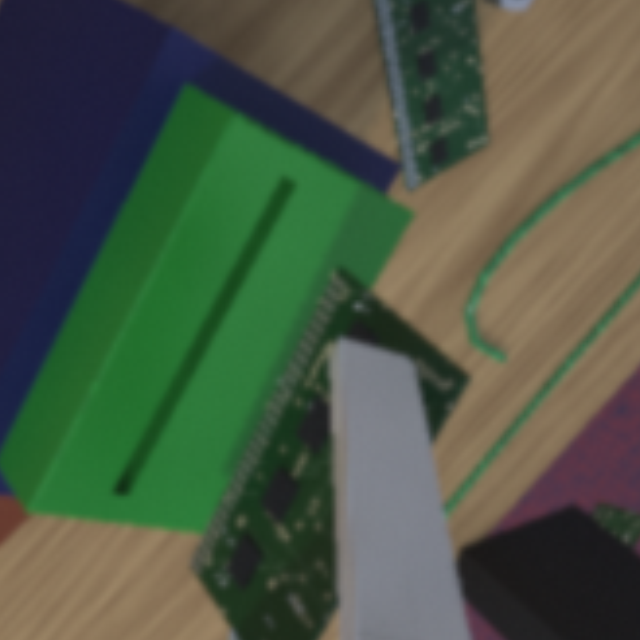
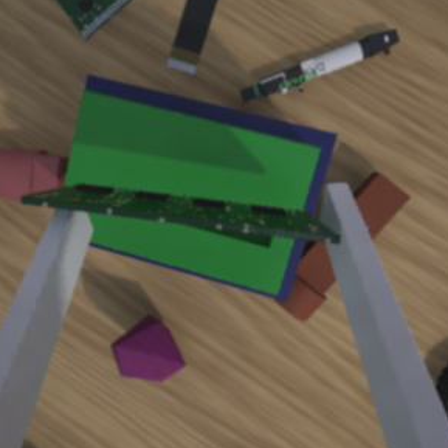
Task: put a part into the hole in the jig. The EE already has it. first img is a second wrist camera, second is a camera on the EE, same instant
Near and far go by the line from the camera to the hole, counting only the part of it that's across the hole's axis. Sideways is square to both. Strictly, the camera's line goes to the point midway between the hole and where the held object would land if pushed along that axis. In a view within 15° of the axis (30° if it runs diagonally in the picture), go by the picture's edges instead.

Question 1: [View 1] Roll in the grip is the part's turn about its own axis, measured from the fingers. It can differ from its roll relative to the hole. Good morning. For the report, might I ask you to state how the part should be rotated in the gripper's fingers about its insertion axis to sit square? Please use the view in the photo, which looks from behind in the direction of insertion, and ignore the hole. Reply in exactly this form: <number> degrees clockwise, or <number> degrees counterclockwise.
9 degrees counterclockwise
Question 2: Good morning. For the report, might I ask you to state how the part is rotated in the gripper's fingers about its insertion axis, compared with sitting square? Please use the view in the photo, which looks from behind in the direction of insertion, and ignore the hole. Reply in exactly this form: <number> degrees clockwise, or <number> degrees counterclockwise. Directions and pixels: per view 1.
9 degrees clockwise
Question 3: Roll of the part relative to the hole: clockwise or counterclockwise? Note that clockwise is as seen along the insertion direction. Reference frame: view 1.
counterclockwise
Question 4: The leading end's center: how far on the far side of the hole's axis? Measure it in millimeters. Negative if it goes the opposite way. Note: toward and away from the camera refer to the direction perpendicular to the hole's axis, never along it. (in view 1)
10.2
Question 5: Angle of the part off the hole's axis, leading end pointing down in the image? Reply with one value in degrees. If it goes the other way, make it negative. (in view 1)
-3
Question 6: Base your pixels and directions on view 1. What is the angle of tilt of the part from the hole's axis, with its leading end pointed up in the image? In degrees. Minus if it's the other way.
3
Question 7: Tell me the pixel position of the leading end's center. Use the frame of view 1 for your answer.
(260, 424)
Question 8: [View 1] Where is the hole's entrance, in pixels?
(201, 343)
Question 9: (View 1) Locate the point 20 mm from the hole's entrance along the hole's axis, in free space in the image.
(262, 401)
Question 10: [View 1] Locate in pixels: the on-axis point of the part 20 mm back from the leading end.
(323, 497)
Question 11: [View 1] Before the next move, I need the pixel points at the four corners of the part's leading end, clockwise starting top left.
(333, 271), (341, 272), (196, 558), (189, 558)
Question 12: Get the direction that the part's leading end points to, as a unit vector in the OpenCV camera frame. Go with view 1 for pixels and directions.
[-0.52, -0.54, 0.66]
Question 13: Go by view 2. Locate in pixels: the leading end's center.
(191, 199)
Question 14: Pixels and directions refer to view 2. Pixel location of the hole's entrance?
(172, 215)
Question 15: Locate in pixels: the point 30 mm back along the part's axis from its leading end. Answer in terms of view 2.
(178, 217)
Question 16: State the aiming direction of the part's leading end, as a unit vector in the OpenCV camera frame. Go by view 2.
[0.07, -0.14, 0.99]
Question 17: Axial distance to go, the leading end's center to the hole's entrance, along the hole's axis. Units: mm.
13.8 mm
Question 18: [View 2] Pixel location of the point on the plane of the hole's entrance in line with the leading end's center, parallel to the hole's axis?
(197, 194)
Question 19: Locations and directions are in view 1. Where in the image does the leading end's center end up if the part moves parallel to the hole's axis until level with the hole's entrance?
(220, 384)
